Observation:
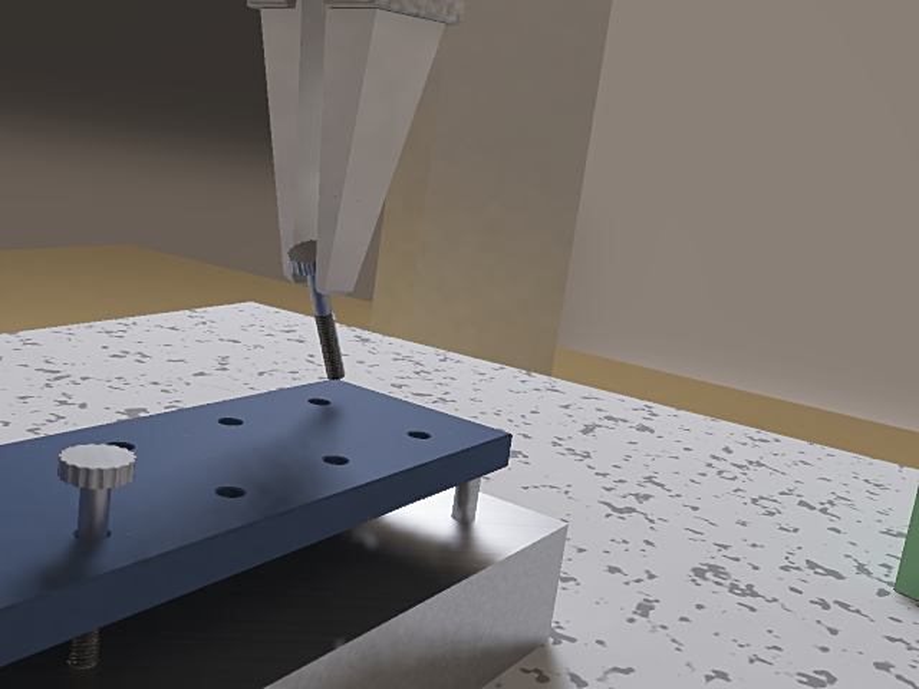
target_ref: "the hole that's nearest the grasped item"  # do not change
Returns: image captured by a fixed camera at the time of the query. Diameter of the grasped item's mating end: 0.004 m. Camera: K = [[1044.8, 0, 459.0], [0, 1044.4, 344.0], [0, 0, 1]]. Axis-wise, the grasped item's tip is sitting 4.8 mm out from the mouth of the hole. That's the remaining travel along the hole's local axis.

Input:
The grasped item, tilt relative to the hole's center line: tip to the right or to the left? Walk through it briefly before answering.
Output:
Tip at (336, 375)
20 mm back along its center line: (319, 293)
If it were straight, that would be at (347, 281)
The difference has a component of 25.8 px to the left
At about 4.99 px/mm, that's 25.8 / 4.99 = 5.2 mm
Its top leans asin(5.2 / 20) = 15° that way, so its tip points to the right
So: right

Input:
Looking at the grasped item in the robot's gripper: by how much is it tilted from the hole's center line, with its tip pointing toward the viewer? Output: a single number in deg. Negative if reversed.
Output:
-21

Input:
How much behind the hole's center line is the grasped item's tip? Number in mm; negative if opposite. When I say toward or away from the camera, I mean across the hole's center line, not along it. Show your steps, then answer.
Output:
Tip at (336, 375), hole at (319, 401)
Gap along the axis ≈ 4.8 mm
Pushed straight in, it lands at (333, 397)
Its miss has a component of 5.8 px away from the viewer
Scale that way ≈ 1.3 px/mm
Offset = 5.8 / 1.3 = 4.5 mm
So: 4.5

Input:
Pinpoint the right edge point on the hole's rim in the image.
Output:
(329, 403)

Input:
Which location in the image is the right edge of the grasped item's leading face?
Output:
(345, 374)

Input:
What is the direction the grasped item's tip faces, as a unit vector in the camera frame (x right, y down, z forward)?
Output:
[0.10, 0.83, 0.55]

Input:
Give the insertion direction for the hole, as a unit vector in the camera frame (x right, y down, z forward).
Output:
[-0.14, 0.97, 0.20]

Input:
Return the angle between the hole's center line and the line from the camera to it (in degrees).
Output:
74°

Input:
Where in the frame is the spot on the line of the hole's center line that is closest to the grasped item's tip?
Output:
(321, 379)
